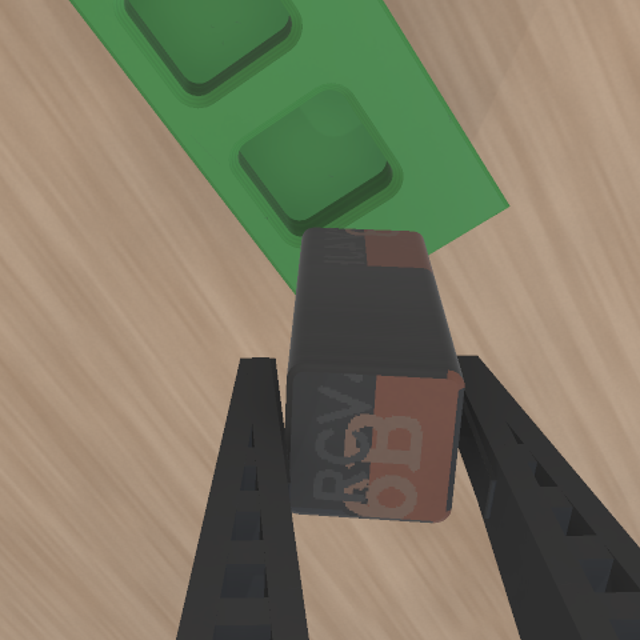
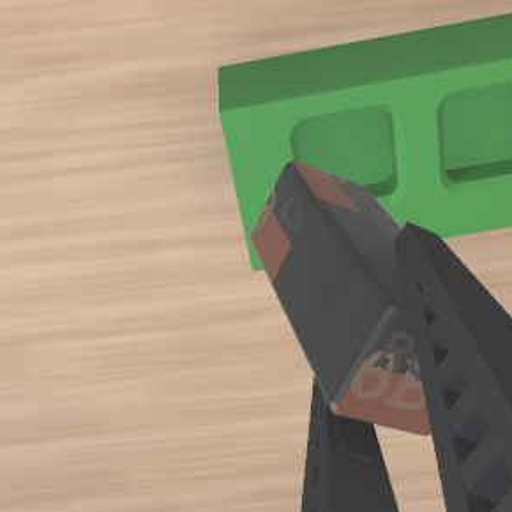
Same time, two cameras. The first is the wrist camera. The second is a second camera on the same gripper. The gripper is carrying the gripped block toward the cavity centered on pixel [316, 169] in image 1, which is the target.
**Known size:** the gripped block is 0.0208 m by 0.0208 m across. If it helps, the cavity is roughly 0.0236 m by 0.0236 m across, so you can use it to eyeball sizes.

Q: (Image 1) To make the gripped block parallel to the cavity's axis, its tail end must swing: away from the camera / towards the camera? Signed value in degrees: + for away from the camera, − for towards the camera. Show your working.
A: If it were straight, the gripped block would be seen about 29° from end-on
It's seen about 19° from end-on
Its tail end leans 29 - 19 = 10° towards the camera, so its tip points away from the camera
Answer: 10
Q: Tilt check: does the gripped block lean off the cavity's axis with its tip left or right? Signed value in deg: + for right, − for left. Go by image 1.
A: 4
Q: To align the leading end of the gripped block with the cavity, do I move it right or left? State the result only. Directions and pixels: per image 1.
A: Left
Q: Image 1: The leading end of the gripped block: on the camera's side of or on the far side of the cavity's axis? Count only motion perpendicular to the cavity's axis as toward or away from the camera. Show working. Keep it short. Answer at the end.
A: Image 1: tip at (359, 285), cavity at (316, 169)
Image 2: tip at (308, 214), cavity at (349, 162)
Let g be the gap along the axis, d the offset away from image 1's camera, and s the offset to the right in image 1
s ≈ 2.4 mm
In image 1 it looks 21.3 mm out along the axis: 0.37 g + 0.93 d - 0.02 s = 21.3
In image 2 it looks 7.5 mm out along the axis: 0.43 g - 0.46 d + 0.78 s = 7.5
Solving: g = 26.4 mm, d = 12.4 mm
Answer: Far side
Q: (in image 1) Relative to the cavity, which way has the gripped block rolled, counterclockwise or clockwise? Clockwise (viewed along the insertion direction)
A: Clockwise
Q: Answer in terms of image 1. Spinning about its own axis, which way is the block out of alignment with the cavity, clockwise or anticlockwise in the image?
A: It's out clockwise.
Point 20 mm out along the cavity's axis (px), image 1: (326, 211)
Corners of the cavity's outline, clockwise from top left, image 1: (230, 155), (335, 85), (400, 182), (298, 246)
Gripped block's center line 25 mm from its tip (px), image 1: (363, 340)
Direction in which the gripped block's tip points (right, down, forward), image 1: [0.11, -0.36, 0.93]
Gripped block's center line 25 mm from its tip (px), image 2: (345, 270)
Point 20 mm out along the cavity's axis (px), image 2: (362, 199)
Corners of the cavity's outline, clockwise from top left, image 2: (295, 126), (393, 109), (401, 196), (308, 212)
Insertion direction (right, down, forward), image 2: [-0.05, -0.51, 0.86]
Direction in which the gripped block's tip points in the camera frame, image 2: [-0.23, -0.47, 0.85]
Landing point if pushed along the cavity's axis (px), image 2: (297, 164)
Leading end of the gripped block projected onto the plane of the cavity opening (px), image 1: (343, 223)
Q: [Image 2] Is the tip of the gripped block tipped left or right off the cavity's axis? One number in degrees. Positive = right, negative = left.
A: -10
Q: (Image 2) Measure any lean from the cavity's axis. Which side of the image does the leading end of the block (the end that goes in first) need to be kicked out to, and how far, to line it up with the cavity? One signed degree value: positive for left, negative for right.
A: -10°
